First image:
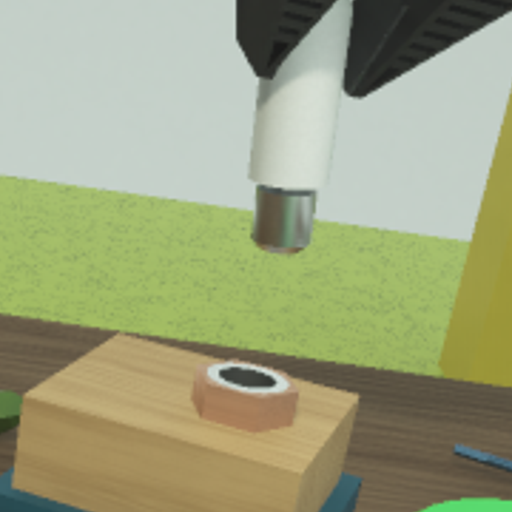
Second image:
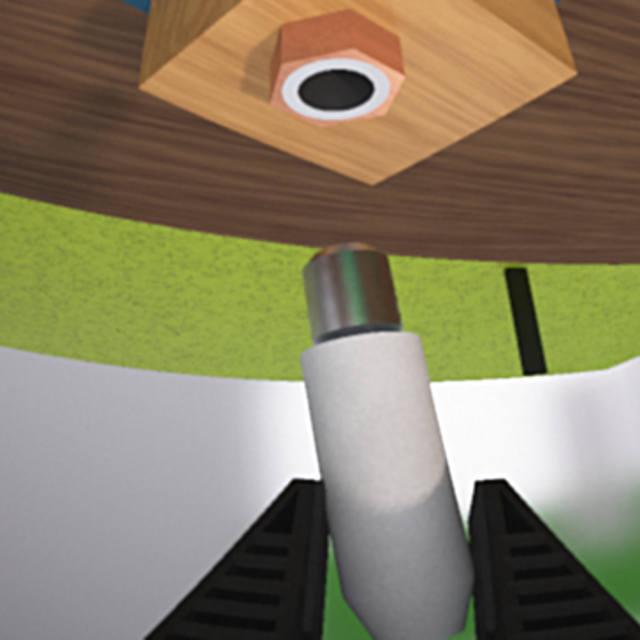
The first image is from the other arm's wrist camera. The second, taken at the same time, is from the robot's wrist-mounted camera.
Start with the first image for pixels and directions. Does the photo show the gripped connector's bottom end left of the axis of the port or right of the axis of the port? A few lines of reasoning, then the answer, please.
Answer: Tip at (279, 248), port at (247, 377)
Gap along the axis ≈ 28.7 mm
Pushed straight in, it lands at (252, 380)
Its miss has a component of 5.7 px right
Scale that way ≈ 4.73 px/mm
Offset = 5.7 / 4.73 = 1.2 mm
=> right
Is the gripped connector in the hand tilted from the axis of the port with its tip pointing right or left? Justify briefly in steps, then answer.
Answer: Tip at (279, 248)
30 mm back along its center line: (298, 97)
If it were straight, that would be at (309, 97)
The difference has a component of 11.3 px left
At about 5.22 px/mm, that's 11.3 / 5.22 = 2.2 mm
Its back end leans asin(2.2 / 30) = 4° that way, so its tip points right
=> right
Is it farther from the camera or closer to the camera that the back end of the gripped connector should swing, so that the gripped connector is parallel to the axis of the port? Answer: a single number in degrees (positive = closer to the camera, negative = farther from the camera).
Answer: -3
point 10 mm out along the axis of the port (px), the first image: (256, 333)
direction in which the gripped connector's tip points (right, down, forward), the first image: [-0.04, 0.90, 0.44]
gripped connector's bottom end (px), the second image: (343, 254)
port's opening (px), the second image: (336, 91)
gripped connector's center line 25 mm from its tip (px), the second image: (375, 428)
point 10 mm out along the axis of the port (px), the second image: (339, 144)
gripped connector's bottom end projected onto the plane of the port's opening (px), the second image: (332, 87)
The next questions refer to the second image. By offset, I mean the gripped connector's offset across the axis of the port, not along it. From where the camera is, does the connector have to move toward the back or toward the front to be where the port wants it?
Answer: back
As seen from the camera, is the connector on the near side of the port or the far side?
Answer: near
